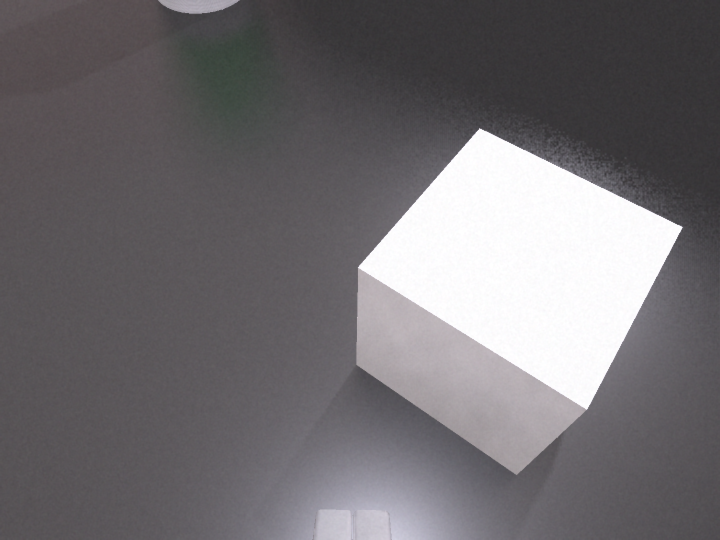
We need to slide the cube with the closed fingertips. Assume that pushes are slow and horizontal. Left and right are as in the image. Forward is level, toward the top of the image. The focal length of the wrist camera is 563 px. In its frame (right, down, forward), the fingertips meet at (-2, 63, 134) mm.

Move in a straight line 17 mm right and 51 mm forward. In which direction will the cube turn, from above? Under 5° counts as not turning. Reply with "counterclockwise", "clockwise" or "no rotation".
clockwise

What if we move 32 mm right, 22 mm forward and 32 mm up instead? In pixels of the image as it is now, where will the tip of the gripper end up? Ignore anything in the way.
(503, 397)

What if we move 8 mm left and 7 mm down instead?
(320, 536)
